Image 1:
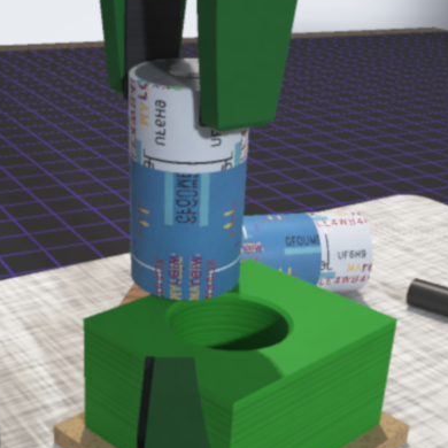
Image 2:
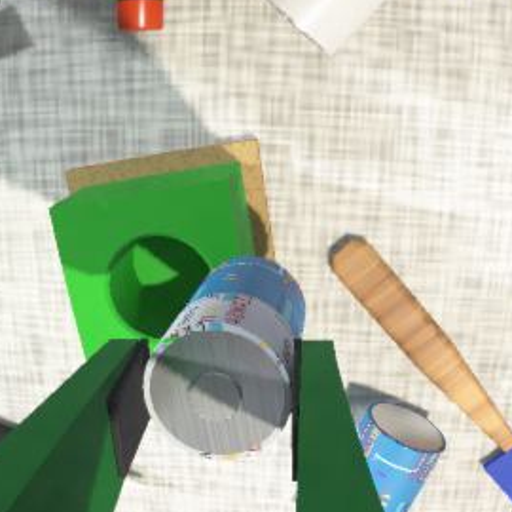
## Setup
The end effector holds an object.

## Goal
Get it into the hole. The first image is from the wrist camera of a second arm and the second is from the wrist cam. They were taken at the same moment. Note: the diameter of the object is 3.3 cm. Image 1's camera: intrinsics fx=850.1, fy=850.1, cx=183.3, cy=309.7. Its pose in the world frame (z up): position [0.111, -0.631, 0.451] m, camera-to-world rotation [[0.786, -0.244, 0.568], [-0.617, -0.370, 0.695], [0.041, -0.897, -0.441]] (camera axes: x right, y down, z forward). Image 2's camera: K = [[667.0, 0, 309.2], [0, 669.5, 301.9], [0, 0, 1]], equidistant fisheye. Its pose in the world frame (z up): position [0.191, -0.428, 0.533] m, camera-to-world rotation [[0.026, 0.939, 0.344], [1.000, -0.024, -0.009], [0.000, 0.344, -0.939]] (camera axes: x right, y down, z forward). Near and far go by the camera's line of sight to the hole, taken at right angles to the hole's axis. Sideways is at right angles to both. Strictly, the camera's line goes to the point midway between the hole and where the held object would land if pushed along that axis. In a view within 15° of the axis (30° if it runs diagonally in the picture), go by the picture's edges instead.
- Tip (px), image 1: (185, 274)
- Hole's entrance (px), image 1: (229, 319)
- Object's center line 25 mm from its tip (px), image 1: (187, 197)
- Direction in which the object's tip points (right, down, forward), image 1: [-0.02, 0.87, 0.50]
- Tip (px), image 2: (251, 309)
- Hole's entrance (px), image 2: (160, 290)
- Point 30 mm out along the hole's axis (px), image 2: (137, 327)
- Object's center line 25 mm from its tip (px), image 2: (239, 338)
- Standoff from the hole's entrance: 1.9 mm
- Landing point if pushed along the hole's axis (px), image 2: (251, 307)
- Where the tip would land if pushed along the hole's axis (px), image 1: (185, 280)
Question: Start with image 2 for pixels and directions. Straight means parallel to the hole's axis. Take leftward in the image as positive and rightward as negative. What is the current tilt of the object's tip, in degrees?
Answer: -4°
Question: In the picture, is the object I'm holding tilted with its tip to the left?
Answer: No
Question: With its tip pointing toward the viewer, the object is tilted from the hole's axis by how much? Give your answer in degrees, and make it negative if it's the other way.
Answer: -2
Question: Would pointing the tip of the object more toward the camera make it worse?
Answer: No
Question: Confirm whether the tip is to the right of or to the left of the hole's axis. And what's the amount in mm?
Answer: Right, 27.5 mm
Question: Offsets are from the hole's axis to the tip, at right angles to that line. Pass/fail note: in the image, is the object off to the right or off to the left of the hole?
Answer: Off to the right
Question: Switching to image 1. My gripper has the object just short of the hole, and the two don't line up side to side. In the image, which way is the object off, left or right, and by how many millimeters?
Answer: Left, 13.4 mm
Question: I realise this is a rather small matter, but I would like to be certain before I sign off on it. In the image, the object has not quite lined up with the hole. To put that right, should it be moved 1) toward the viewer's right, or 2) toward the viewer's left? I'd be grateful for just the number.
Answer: 1
